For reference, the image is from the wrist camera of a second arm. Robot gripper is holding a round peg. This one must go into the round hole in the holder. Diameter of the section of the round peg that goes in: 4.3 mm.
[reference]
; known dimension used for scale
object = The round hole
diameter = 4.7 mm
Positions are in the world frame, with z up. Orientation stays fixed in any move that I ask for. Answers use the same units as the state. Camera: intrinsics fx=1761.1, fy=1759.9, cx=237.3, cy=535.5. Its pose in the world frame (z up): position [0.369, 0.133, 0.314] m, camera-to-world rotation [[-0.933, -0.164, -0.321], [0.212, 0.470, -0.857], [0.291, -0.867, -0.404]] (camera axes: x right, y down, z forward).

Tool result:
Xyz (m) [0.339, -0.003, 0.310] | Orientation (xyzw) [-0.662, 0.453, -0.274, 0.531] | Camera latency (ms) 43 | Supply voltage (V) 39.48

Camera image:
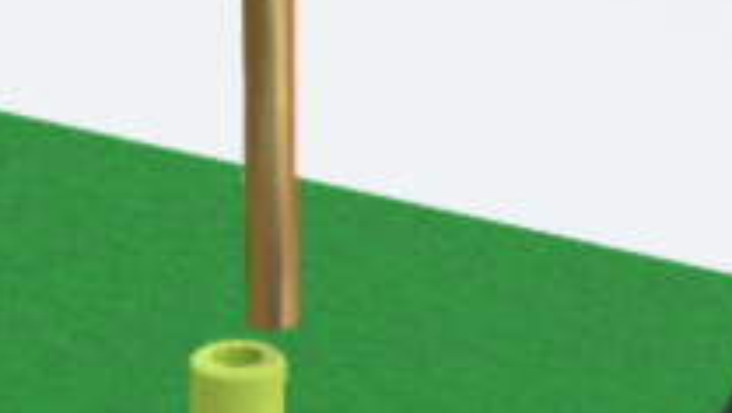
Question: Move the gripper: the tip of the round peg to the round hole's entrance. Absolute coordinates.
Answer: [0.341, -0.003, 0.307]
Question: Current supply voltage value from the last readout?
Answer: 39.48 V
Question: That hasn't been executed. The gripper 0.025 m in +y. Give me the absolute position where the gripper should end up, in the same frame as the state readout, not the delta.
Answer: [0.339, 0.022, 0.310]
